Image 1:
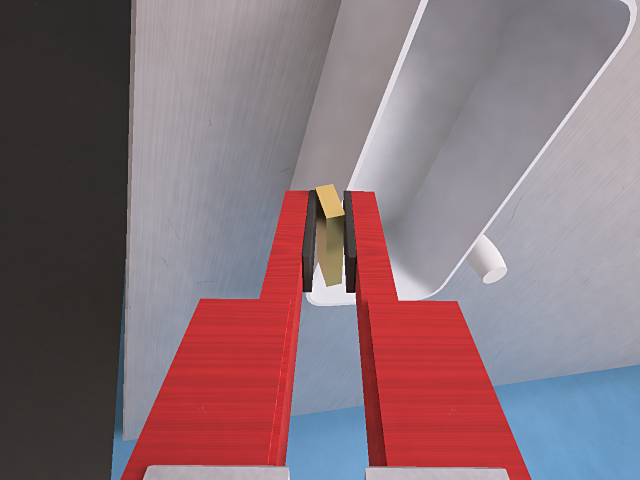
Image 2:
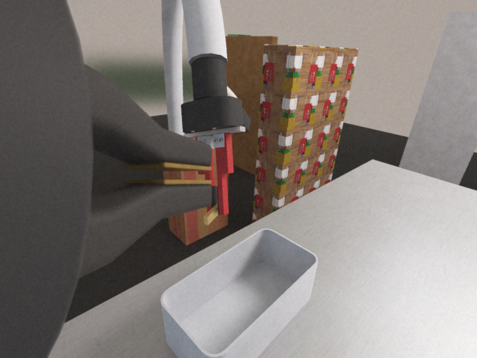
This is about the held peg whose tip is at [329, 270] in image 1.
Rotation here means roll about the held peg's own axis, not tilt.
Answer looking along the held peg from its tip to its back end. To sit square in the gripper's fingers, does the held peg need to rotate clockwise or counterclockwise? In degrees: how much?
16° counterclockwise
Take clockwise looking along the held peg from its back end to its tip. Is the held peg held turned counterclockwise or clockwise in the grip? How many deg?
16° counterclockwise
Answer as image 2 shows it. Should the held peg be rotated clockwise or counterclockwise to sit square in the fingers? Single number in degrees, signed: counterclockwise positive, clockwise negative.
16
